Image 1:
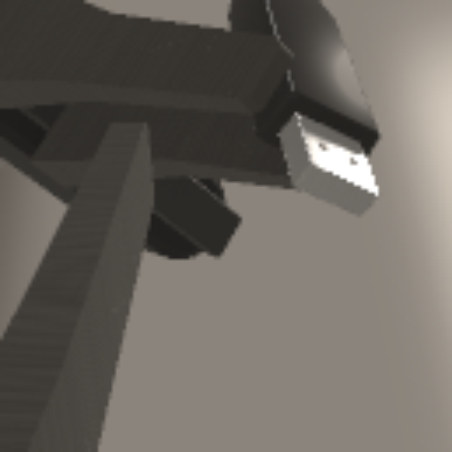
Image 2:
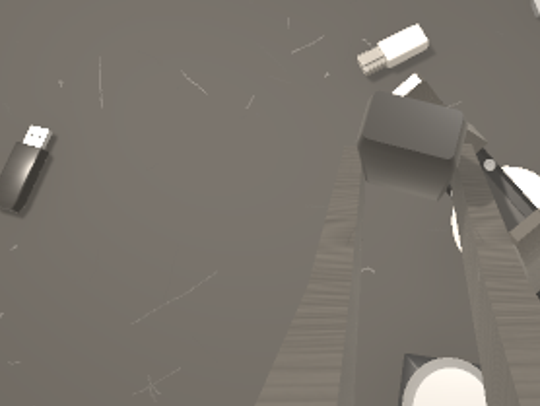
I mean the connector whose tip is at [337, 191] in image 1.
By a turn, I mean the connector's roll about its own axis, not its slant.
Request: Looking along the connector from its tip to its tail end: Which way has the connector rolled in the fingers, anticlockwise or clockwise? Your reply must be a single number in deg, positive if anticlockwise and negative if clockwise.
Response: 15.8

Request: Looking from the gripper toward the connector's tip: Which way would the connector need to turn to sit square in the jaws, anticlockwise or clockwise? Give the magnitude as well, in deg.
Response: 15.8 deg anticlockwise
